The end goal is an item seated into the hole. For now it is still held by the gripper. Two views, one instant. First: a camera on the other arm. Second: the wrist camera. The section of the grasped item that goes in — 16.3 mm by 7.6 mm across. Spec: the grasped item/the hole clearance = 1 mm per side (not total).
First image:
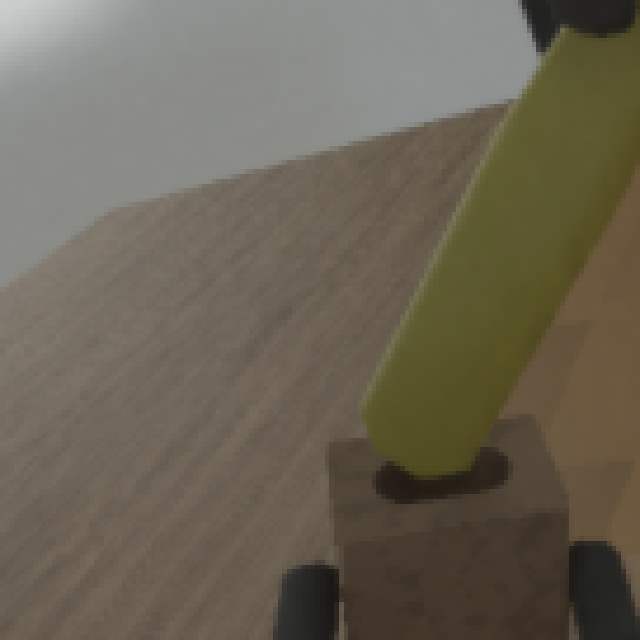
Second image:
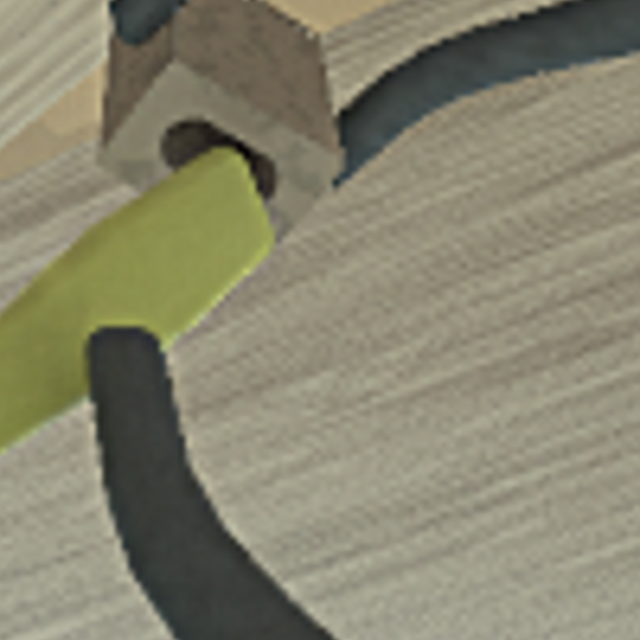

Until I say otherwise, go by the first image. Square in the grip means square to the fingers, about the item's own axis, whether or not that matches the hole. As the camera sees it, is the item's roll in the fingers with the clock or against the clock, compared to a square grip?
against the clock

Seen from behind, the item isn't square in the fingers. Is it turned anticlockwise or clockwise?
anticlockwise

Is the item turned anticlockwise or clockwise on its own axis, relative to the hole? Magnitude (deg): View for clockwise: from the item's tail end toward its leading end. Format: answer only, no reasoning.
30 deg clockwise

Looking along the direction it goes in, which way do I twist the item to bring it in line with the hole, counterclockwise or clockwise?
Twist it 30° counterclockwise.

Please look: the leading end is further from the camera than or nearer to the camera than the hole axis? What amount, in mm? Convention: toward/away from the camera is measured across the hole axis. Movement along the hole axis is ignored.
1 mm further

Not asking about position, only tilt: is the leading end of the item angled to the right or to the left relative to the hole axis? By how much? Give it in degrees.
27 deg left

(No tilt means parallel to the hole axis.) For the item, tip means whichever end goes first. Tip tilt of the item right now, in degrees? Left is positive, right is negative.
+27°

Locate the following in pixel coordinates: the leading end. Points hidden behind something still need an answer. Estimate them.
(403, 456)

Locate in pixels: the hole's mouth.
(442, 473)

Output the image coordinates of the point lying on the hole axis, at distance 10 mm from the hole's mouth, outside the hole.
(439, 410)

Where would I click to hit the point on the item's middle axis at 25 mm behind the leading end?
(486, 300)

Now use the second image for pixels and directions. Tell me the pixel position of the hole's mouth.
(219, 163)

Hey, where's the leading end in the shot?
(244, 197)

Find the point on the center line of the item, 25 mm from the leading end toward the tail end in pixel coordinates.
(181, 246)

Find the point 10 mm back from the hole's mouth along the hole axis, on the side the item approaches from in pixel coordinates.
(220, 204)

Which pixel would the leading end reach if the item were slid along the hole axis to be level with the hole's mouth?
(243, 186)

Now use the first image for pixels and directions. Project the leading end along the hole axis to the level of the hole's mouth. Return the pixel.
(404, 473)
